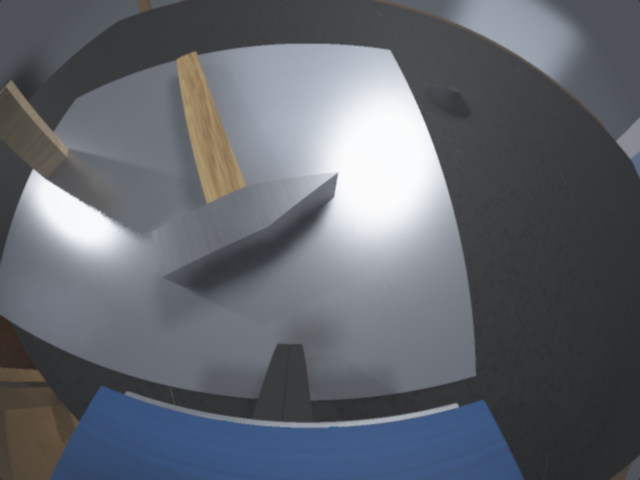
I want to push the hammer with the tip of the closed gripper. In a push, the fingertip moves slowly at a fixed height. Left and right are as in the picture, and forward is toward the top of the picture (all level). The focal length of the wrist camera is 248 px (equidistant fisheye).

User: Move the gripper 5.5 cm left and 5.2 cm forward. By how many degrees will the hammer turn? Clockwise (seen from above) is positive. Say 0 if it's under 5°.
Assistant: 20

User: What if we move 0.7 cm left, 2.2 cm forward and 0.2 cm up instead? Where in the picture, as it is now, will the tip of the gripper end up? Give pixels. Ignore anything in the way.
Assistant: [277, 309]
